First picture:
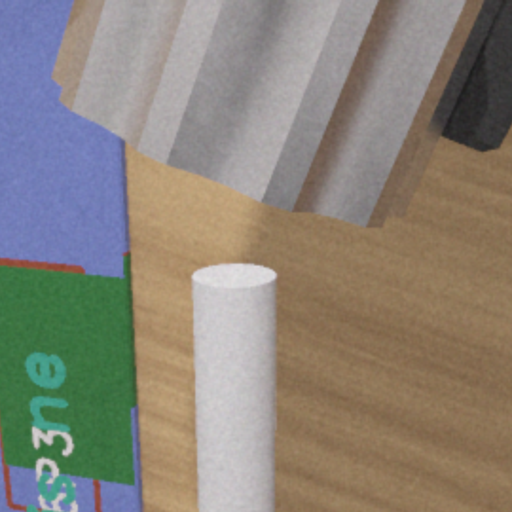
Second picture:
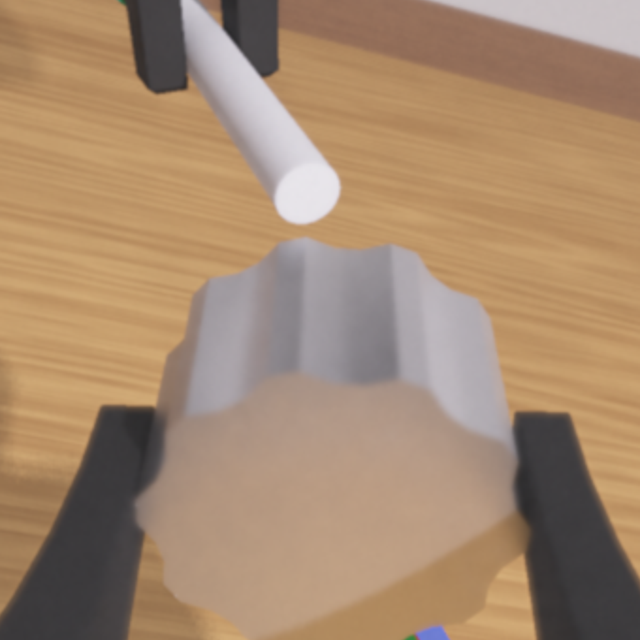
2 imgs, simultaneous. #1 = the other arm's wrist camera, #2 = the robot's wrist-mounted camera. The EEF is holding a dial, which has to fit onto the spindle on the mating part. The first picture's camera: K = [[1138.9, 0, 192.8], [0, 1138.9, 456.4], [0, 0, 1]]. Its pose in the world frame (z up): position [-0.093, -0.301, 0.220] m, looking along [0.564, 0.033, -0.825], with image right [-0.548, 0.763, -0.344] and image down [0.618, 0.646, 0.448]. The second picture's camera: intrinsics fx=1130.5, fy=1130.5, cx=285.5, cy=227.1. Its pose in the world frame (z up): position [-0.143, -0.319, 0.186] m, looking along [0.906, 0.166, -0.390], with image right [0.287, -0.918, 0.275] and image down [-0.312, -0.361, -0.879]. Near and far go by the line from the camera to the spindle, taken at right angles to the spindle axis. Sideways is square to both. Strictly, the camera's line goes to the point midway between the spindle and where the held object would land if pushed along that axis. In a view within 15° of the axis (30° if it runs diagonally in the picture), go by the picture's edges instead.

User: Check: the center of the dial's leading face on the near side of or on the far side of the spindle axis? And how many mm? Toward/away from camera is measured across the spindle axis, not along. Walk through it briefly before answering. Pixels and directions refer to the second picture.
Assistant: The second picture: leading end at x=333, y=378, spindle at x=307, y=193
The first picture: leading end at x=229, y=145, spindle at x=234, y=275
Let g be the gap along the axis, d the offset away from the second picture's camera, and s the offset to the right in the second picture
s ≈ -6.4 mm
In the second picture it looks 13.7 mm out along the axis: 0.59 g + 0.81 d + 0.05 s = 13.7
In the first picture it looks 9.5 mm out along the axis: 0.96 g + 0.25 d - 0.13 s = 9.5
Solving: g = 5.6 mm, d = 13.2 mm
Final answer: far side, 13.2 mm

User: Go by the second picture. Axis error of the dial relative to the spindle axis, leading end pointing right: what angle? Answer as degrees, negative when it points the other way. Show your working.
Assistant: Leading end at x=333, y=378
10 mm back along its center line: x=332, y=462
If it were straight, that would be at x=381, y=458
The difference has a component of 42.1 px left
At about 13.19 px/mm, that's 42.1 / 13.19 = 3.2 mm
Its back end leans asin(3.2 / 10) = 19° that way, so its leading end points right
Final answer: 19

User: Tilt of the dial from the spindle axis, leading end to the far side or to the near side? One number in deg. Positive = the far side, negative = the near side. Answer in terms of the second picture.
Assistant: 11

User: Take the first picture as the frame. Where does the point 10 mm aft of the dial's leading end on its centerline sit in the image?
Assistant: x=280, y=11

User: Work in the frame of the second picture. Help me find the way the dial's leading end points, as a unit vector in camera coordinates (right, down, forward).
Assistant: [0.04, -0.52, 0.85]

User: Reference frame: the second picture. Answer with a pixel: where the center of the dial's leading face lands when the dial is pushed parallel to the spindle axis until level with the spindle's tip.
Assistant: x=310, y=339

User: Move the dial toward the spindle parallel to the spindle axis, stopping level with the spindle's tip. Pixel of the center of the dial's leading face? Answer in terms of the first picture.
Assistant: x=230, y=220
